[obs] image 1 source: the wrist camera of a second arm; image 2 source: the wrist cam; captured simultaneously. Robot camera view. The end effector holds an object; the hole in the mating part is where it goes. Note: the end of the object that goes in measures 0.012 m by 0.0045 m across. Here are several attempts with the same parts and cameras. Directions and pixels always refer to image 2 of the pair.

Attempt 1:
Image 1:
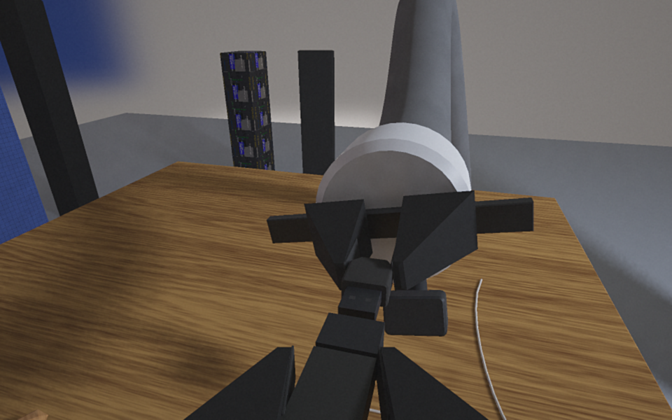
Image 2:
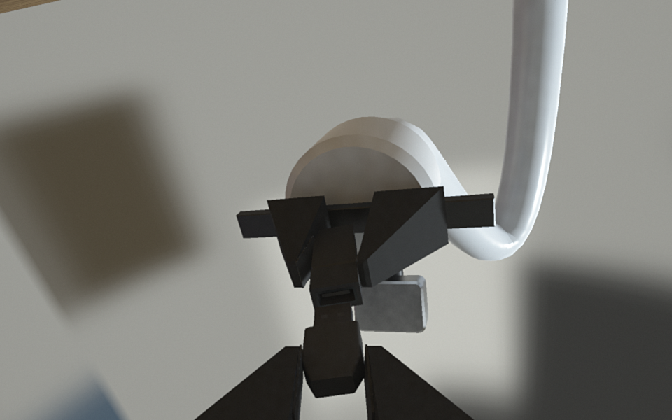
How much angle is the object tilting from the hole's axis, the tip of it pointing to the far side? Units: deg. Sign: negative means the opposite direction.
+1

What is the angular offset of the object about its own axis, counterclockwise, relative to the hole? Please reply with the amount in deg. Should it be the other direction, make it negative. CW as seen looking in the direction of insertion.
-1

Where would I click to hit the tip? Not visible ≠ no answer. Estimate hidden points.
(333, 310)

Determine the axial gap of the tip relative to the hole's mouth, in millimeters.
5.2

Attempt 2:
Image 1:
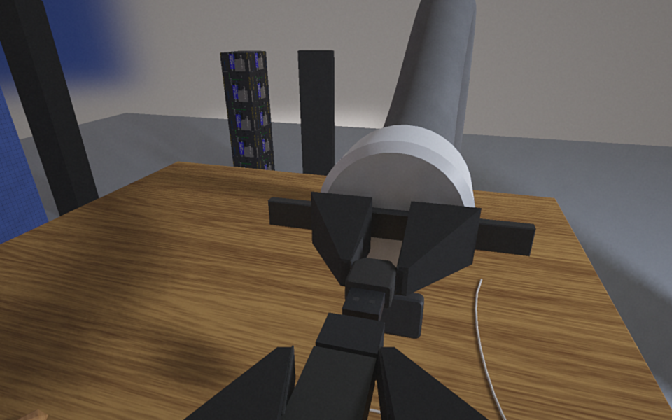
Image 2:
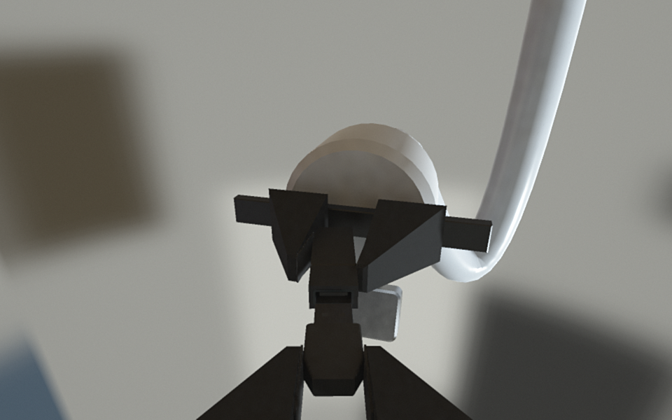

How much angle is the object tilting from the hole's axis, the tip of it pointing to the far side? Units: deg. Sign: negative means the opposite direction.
0

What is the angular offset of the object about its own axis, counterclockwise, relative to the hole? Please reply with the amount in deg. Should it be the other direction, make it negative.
0

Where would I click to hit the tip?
(333, 308)

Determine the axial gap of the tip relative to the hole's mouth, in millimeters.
6.1

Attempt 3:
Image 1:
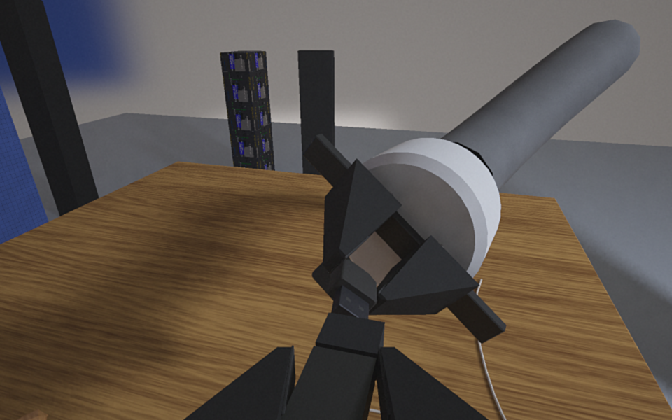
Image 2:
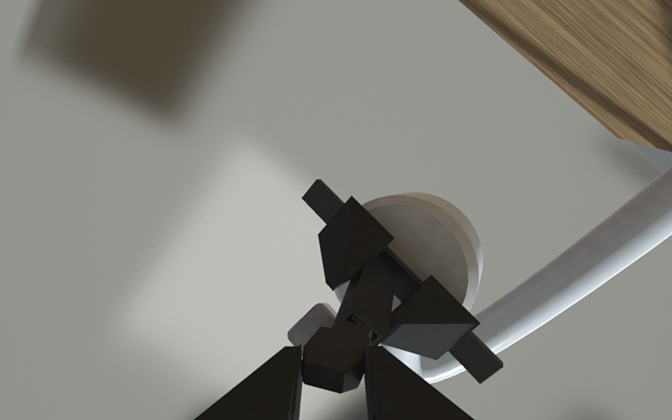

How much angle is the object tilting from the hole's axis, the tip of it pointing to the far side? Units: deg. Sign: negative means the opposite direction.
+8

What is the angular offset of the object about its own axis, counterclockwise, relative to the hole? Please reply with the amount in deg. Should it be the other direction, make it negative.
+36

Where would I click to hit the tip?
(353, 329)

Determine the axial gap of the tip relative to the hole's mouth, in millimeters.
7.0

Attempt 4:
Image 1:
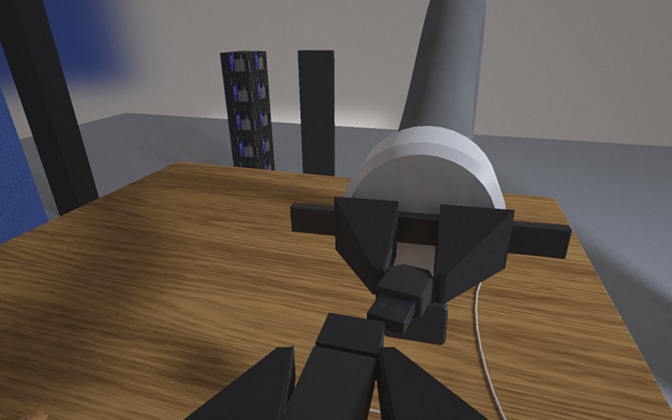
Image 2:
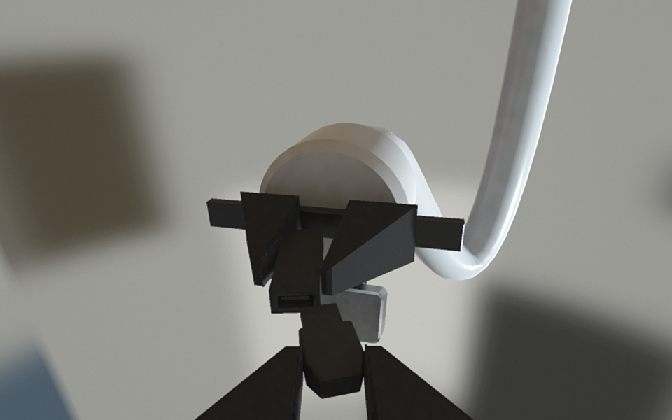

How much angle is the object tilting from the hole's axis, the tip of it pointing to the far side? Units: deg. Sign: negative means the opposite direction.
+2

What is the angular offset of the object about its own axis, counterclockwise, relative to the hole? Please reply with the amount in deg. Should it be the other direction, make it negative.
-1

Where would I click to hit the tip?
(318, 310)

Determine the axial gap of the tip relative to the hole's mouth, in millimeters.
4.1

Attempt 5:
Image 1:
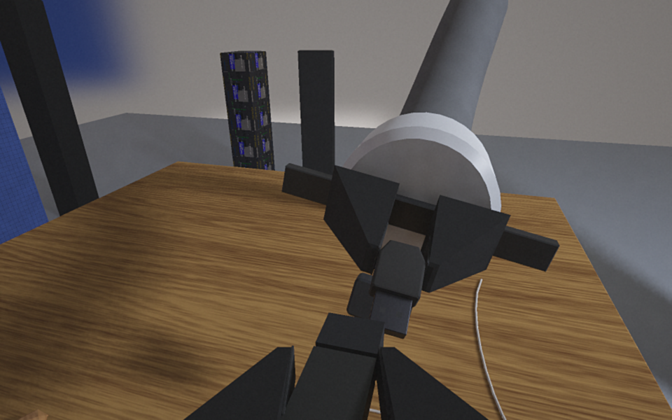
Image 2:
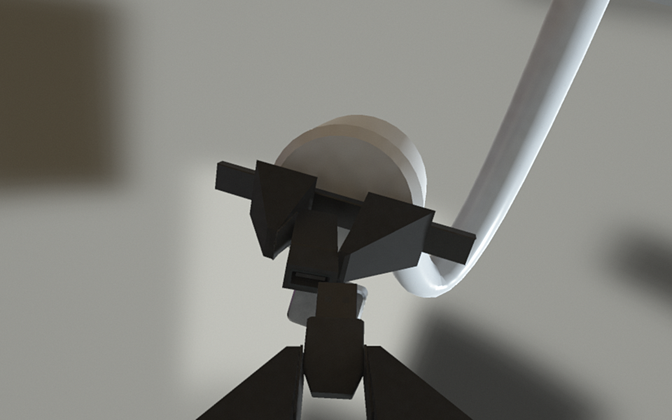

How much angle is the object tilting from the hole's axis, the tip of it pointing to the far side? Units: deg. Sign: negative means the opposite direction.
-29

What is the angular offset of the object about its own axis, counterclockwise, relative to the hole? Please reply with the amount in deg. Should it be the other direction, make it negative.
+12

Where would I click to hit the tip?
(337, 285)

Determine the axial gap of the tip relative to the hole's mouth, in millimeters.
5.5
